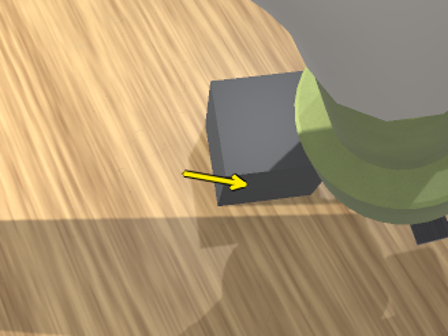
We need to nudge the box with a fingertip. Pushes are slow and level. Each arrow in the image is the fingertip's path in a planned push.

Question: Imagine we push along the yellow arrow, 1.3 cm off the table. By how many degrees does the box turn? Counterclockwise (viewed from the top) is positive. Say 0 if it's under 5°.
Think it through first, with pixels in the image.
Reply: The push goes from (185, 173) to (243, 184).
In the image, it goes mostly right.
The center of mass is at (263, 141). Projected to the push's height, it's at (259, 152).
The push's line passes below the center of mass.
Pushing right, below the center of mass, turns it counterclockwise.
Answer: 17
